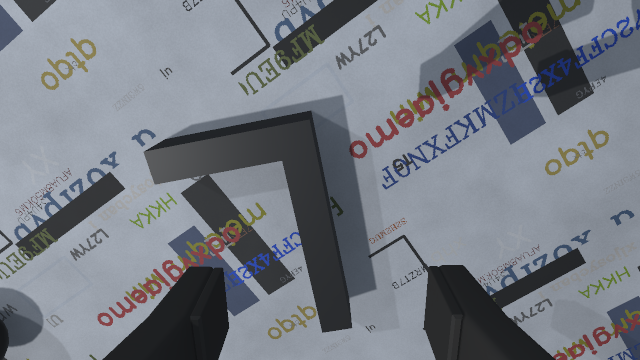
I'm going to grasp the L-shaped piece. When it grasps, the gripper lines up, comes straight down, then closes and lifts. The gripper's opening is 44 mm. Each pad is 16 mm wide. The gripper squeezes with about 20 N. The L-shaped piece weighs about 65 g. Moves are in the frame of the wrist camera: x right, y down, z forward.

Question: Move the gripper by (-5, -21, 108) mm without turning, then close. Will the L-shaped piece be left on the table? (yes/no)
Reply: no

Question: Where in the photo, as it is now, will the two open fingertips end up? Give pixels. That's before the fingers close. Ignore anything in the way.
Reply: (267, 190) and (356, 189)
